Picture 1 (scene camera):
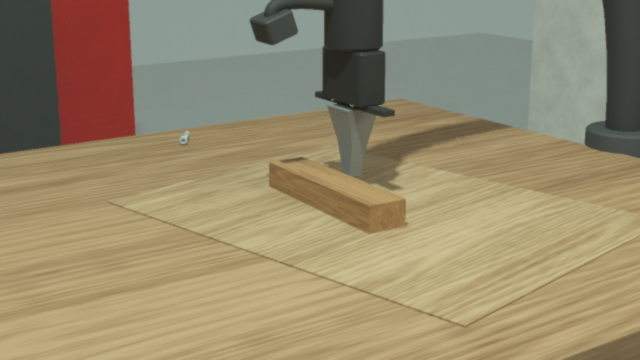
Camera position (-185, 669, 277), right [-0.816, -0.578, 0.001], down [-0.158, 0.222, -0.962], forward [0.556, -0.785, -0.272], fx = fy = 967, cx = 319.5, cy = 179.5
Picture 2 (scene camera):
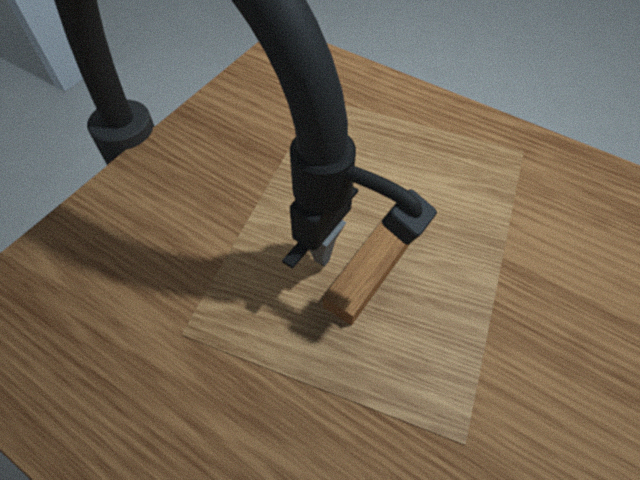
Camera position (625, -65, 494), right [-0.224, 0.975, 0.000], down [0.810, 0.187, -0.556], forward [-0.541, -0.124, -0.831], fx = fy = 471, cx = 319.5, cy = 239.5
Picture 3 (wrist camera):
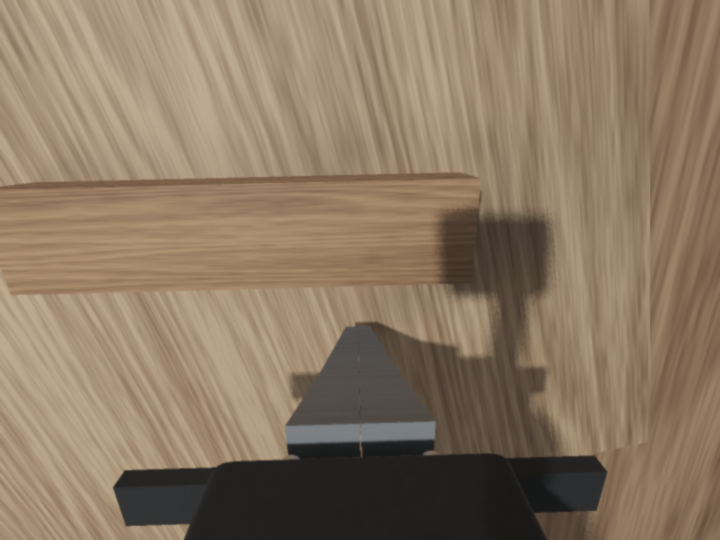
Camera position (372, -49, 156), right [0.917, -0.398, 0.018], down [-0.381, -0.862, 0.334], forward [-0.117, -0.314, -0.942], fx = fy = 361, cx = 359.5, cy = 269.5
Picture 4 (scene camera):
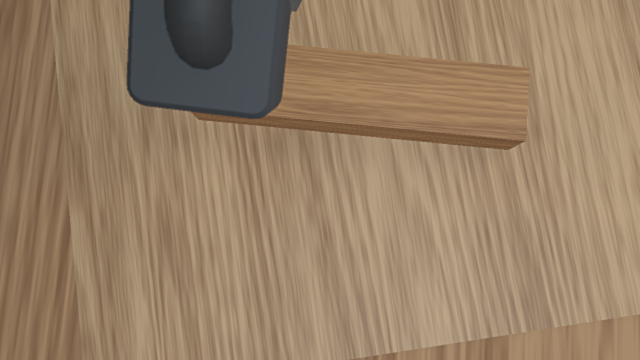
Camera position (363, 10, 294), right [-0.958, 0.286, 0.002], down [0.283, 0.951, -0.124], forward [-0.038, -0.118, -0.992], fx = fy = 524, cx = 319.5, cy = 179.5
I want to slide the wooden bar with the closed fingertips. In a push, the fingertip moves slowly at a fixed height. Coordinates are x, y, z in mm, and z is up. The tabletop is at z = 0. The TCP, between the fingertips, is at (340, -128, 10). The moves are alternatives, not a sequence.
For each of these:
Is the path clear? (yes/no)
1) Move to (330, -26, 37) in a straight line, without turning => no
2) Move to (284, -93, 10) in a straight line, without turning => yes
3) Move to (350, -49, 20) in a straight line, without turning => no
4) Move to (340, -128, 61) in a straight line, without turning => yes
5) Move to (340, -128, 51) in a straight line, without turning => yes
